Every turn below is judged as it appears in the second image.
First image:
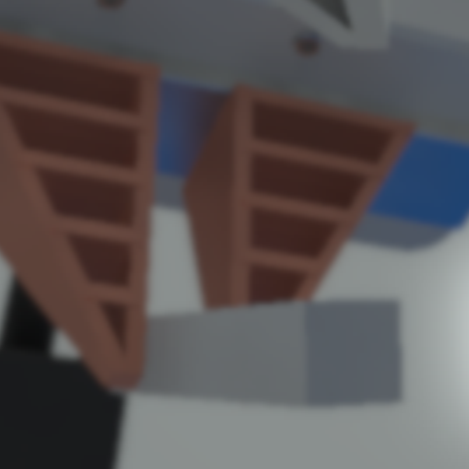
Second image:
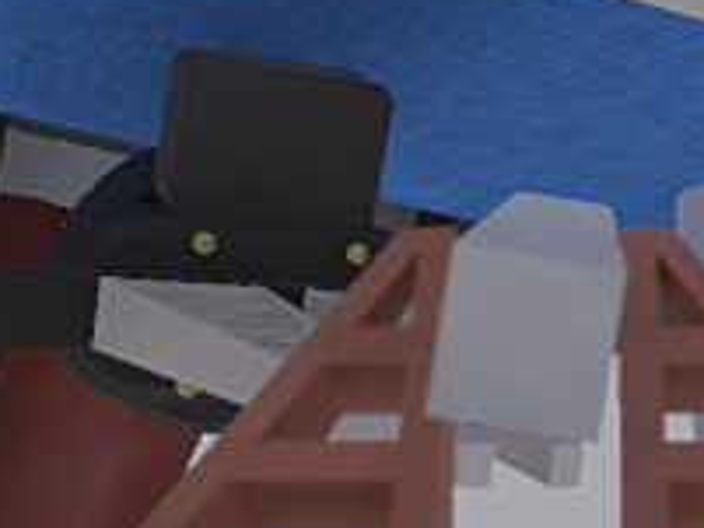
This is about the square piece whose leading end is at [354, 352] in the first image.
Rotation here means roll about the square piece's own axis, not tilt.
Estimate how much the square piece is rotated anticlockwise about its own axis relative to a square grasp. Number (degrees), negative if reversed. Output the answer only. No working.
-9
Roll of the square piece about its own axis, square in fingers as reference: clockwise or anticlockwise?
clockwise
